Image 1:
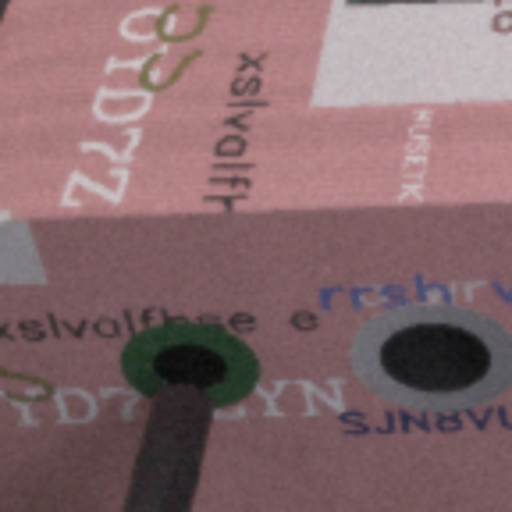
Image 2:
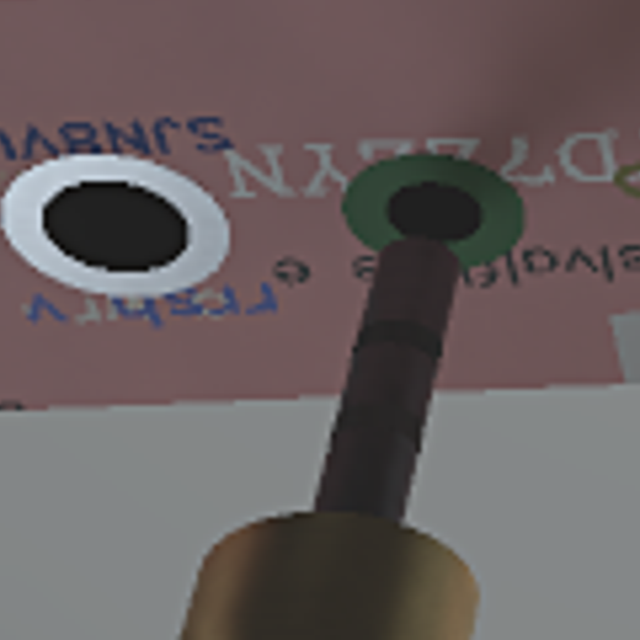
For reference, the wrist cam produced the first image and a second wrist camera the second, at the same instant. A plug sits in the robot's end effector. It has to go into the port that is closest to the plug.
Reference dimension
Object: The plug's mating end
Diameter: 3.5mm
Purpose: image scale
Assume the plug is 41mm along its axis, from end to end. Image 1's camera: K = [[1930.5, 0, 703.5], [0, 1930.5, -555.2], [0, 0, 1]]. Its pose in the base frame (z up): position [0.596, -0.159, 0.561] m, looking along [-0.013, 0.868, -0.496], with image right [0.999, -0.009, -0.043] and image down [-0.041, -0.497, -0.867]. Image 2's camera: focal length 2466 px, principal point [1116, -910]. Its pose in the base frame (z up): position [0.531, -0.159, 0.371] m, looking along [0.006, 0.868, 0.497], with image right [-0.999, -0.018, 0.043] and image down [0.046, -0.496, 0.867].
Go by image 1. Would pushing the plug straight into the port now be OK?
Yes. It's lined up and straight, so push it straight in.
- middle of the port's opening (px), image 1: [190, 366]
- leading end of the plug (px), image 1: [185, 395]
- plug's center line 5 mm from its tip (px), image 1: [163, 483]
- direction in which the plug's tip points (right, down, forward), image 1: [0.00, -0.50, 0.87]
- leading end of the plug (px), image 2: [421, 252]
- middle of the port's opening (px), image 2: [434, 212]
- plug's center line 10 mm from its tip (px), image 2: [365, 486]
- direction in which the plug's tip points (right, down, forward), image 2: [-0.02, -0.50, 0.87]
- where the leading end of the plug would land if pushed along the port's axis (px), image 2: [431, 213]
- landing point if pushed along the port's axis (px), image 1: [193, 365]
